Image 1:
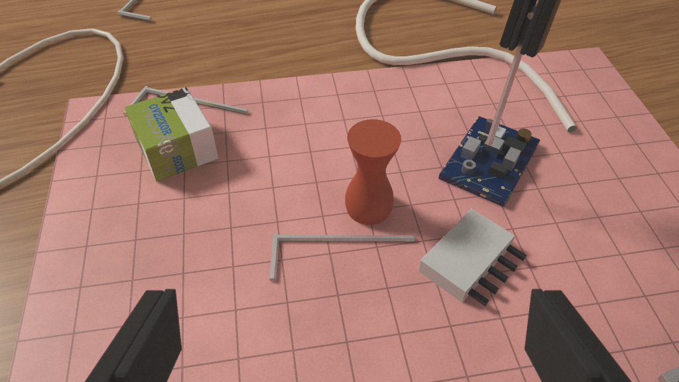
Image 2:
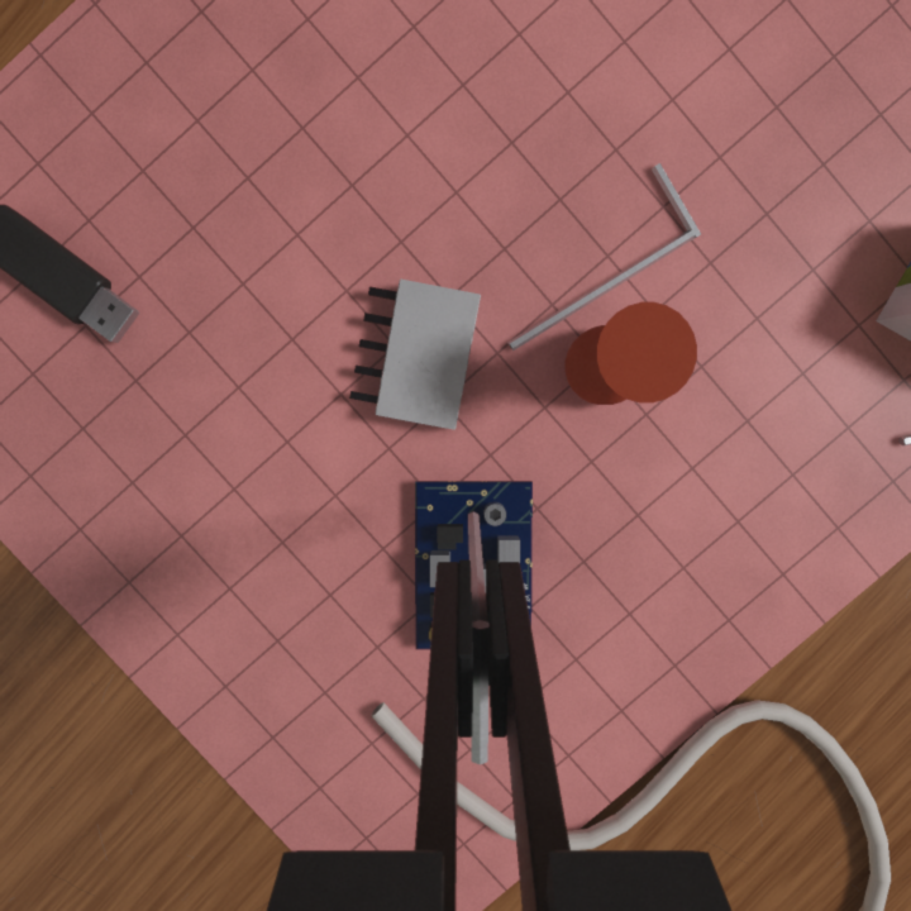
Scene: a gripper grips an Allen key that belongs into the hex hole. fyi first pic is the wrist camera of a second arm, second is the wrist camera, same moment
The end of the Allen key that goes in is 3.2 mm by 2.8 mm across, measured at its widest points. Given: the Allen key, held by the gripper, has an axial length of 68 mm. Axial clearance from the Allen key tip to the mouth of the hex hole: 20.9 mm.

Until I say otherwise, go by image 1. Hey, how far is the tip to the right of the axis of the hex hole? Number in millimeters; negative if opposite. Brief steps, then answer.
Tip at (488, 143), hex hole at (469, 164)
Gap along the axis ≈ 20.9 mm
Pushed straight in, it lands at (480, 173)
Its miss has a component of 12.8 px right
Scale that way ≈ 1.99 px/mm
Offset = 12.8 / 1.99 = 6.4 mm
Answer: 6.4
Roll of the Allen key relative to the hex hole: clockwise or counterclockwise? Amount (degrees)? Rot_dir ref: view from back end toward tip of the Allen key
Unclear from this view: probably between 13° clockwise and 15° counterclockwise. A closer look or another angle would help.
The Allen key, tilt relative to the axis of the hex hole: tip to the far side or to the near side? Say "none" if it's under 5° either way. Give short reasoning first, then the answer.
If it were straight, the Allen key would be seen about 47° from end-on
It's seen about 54° from end-on
Its back end leans 54 - 47 = 7° to the far side, so its tip points to the near side
Answer: Near side
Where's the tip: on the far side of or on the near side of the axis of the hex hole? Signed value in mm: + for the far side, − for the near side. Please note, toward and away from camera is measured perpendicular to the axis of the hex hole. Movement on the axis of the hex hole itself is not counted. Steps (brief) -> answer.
Tip at (488, 143), hex hole at (469, 164)
Gap along the axis ≈ 20.9 mm
Pushed straight in, it lands at (480, 173)
Its miss has a component of 5.9 px to the near side
Scale that way ≈ 1.39 px/mm
Offset = 5.9 / 1.39 = 4.2 mm
Answer: -4.2
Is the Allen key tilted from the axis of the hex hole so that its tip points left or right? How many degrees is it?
2° left
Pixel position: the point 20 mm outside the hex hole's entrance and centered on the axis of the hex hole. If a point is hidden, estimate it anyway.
(477, 136)
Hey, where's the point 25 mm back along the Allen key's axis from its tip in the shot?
(503, 100)
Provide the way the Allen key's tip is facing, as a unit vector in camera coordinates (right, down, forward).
[-0.08, 0.72, 0.69]
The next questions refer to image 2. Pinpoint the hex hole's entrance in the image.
(495, 514)
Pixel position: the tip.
(473, 517)
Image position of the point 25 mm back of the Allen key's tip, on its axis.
(475, 548)
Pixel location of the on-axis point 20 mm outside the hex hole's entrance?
(499, 527)
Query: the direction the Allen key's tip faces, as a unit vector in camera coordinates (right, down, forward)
[0.00, -0.19, 0.98]
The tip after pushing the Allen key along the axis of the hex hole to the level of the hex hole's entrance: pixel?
(471, 505)
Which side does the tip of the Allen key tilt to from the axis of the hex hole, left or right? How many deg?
0°
